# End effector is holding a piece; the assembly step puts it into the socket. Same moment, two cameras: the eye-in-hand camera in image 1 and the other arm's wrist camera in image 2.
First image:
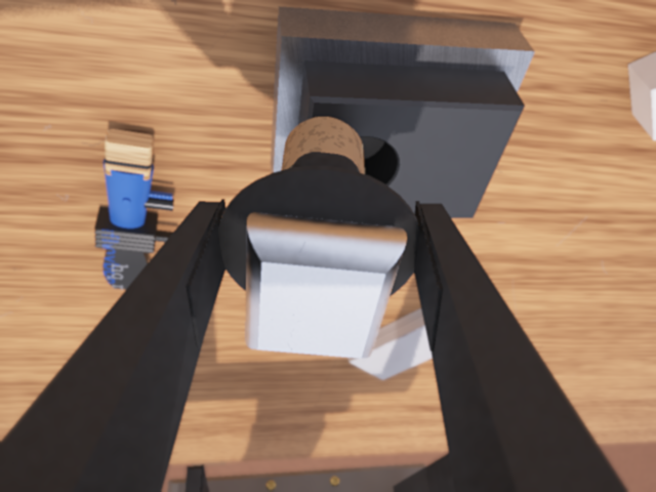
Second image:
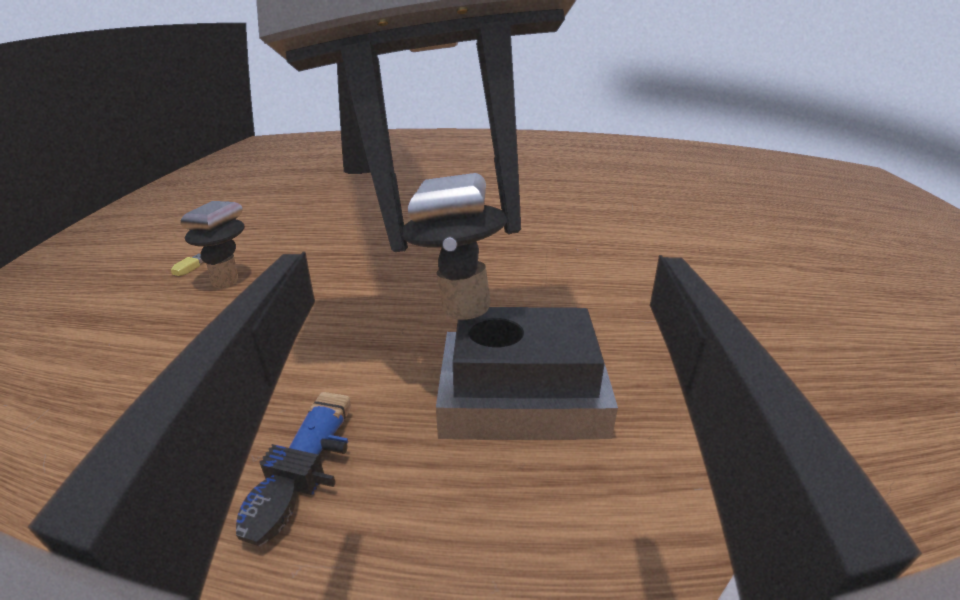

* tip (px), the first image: [323, 146]
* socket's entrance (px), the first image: [359, 169]
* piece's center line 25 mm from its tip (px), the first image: [321, 201]
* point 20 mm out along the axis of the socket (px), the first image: [369, 213]
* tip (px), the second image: [467, 309]
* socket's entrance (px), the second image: [495, 332]
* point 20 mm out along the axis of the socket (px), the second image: [496, 293]
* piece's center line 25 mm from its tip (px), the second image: [459, 261]
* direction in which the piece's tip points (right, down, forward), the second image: [0.13, 0.91, 0.40]
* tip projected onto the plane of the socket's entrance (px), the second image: [467, 318]
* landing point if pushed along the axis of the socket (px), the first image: [322, 137]
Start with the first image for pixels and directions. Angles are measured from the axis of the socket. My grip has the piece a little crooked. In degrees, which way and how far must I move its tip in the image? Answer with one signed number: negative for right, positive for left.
7°
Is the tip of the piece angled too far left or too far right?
Too far right
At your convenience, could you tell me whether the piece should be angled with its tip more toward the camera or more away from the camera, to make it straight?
Toward
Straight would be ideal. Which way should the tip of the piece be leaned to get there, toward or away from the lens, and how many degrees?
Toward the lens, 6°
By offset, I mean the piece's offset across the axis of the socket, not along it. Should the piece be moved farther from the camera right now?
Yes
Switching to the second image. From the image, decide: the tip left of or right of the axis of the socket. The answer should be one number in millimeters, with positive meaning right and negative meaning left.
-13.4
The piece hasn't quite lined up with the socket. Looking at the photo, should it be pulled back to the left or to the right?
It should be pulled back to the right.
